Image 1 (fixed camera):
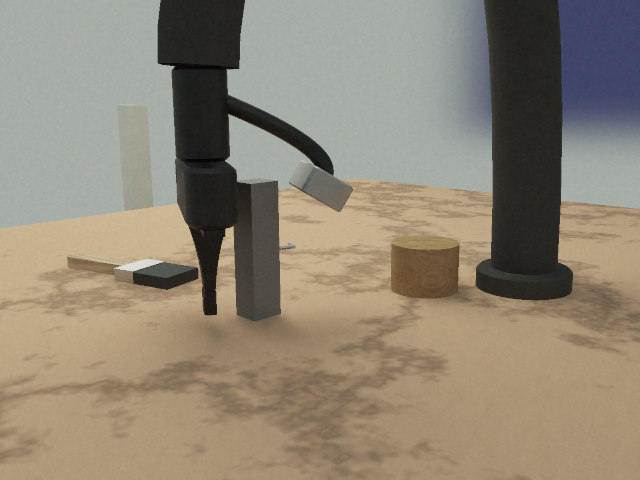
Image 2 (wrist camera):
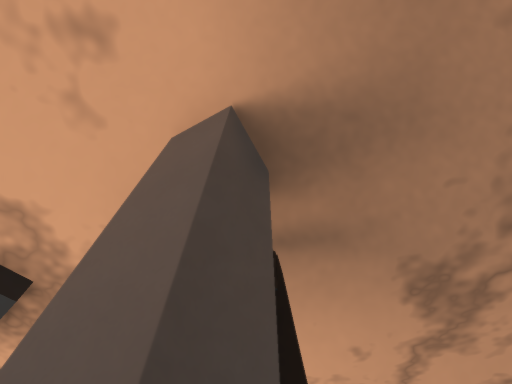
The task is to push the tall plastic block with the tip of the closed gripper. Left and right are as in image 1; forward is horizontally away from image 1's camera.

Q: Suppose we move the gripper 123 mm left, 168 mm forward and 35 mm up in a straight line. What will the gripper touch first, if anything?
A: Nothing
